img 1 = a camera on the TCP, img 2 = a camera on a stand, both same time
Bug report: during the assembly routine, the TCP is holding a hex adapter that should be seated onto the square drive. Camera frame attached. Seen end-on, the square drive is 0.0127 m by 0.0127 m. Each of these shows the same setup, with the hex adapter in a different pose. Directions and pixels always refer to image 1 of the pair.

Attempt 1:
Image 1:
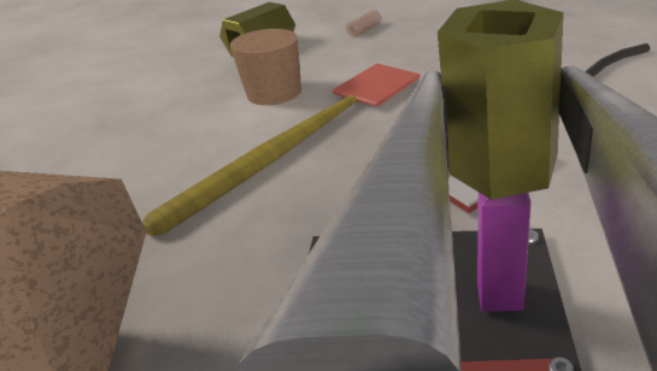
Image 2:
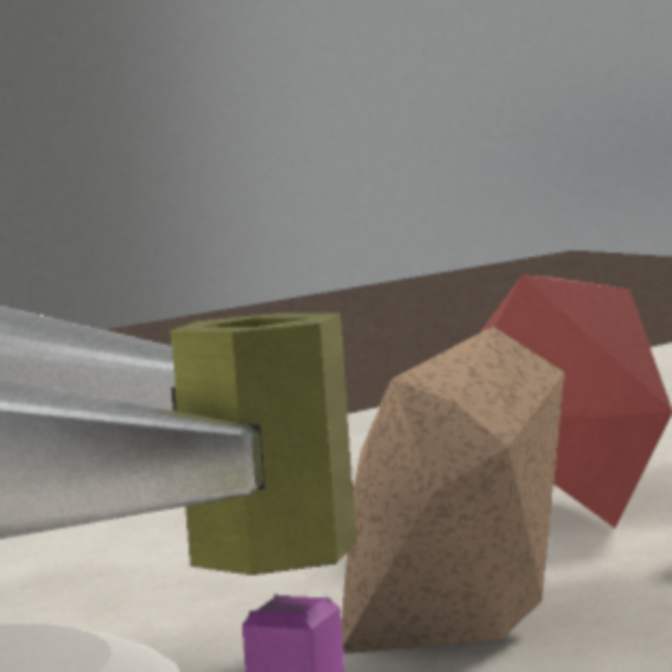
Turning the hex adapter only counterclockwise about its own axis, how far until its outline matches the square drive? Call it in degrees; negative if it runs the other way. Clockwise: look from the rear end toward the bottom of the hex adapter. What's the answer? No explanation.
20
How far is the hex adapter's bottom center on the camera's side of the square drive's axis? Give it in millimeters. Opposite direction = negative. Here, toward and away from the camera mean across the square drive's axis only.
2.4
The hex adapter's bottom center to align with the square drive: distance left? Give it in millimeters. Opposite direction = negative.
-0.1
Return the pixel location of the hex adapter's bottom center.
[504, 165]
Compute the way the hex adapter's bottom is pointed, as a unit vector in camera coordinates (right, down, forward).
[0.08, 0.85, 0.53]

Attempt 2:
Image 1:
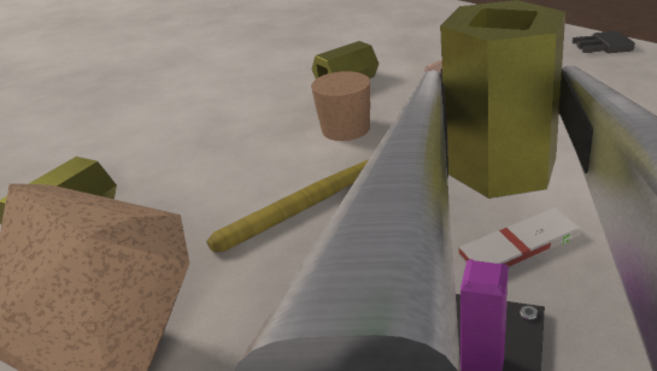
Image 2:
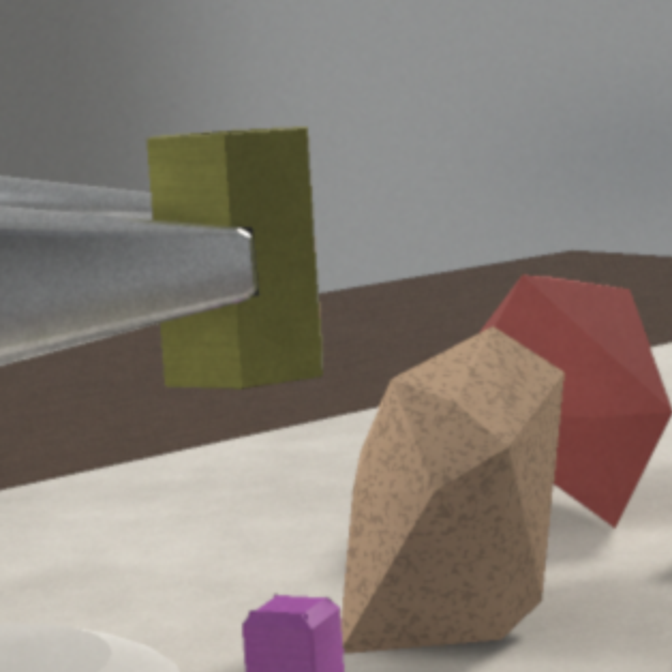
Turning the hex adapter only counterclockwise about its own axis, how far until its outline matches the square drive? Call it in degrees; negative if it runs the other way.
7
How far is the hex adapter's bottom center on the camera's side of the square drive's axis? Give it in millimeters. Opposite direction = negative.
3.2
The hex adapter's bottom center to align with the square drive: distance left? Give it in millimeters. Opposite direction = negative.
3.8
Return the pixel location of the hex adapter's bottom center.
[502, 166]
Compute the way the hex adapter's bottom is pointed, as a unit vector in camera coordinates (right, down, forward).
[0.05, 0.88, 0.48]

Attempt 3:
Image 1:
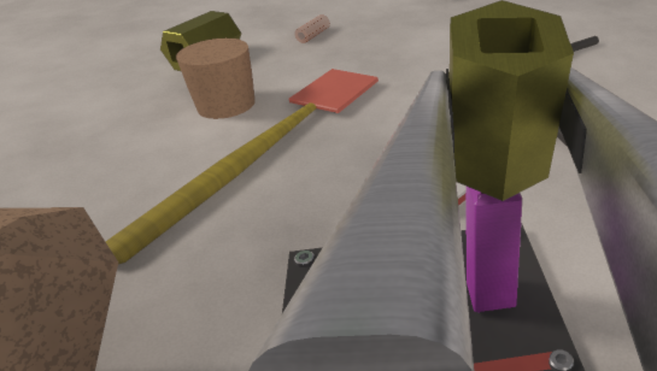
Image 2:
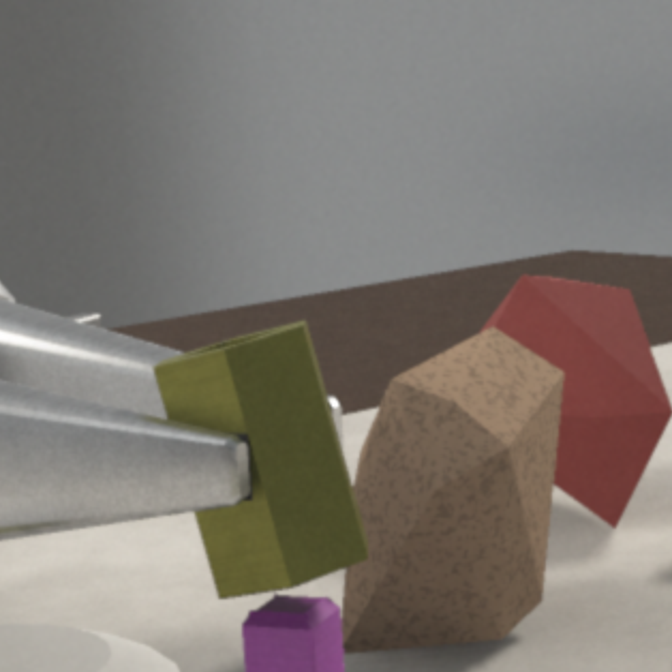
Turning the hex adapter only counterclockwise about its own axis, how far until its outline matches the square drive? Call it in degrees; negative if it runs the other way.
7
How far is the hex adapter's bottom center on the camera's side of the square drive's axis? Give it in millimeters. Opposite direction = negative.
-2.1
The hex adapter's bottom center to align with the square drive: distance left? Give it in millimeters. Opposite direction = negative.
0.6
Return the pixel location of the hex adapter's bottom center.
[496, 159]
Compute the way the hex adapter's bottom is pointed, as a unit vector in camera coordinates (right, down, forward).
[0.00, 0.73, 0.68]

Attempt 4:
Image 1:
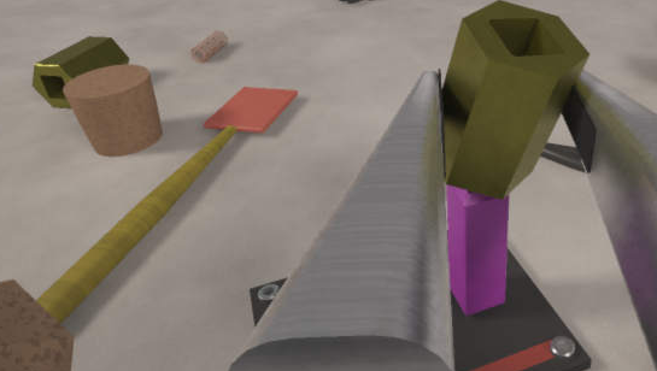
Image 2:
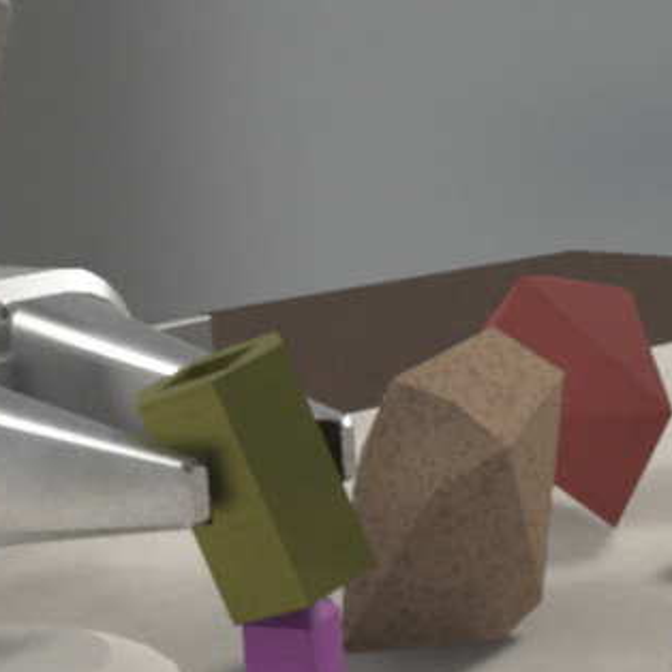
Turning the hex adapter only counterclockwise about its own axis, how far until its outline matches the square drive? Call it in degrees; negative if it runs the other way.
1
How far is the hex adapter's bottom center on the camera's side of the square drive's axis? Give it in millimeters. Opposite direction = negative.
-4.1
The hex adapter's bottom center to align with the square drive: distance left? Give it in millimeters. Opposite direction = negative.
0.5
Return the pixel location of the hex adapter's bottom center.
[479, 157]
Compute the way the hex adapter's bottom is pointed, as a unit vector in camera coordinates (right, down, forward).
[-0.21, 0.71, 0.67]

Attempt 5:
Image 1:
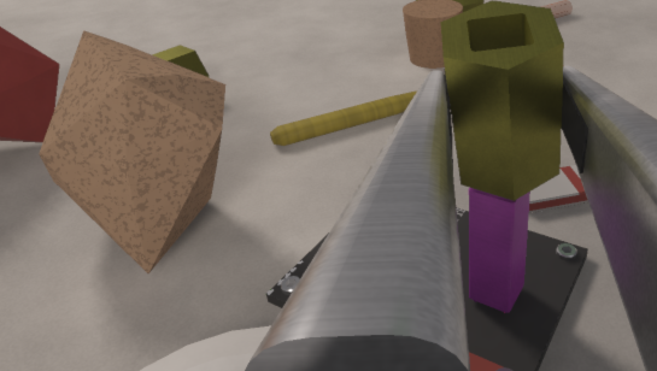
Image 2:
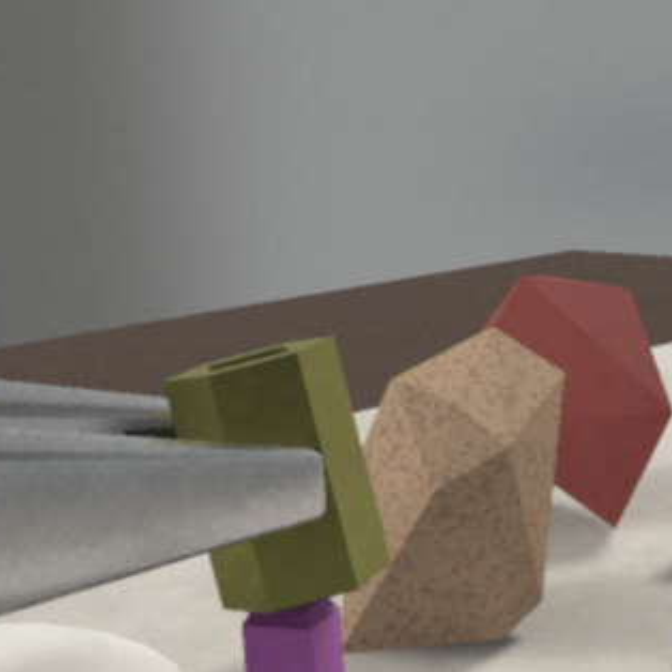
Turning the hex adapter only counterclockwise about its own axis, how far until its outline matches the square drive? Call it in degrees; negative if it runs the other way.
-30
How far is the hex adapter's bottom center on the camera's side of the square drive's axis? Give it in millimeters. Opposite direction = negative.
-3.2
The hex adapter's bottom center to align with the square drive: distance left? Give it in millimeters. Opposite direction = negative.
1.4
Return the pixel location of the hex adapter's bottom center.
[506, 160]
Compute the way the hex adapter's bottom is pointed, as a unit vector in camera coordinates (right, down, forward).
[0.12, 0.76, 0.64]
